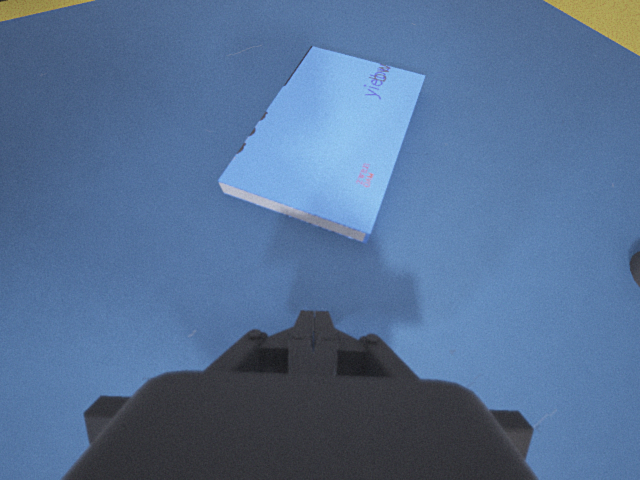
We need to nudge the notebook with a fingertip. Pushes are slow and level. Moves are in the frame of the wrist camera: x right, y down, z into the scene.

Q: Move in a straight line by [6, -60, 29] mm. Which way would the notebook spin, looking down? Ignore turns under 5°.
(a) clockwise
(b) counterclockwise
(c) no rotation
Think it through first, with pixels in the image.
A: The push goes from [314, 322] to [326, 194].
In the image, it goes mostly up.
The center of mass is at [334, 128].
The push's line passes through the center of mass.
Pushing up, through the center of mass, slides it with almost no turn.
Answer: c

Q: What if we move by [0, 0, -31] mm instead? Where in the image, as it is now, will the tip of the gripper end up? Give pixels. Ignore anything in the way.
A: [312, 352]
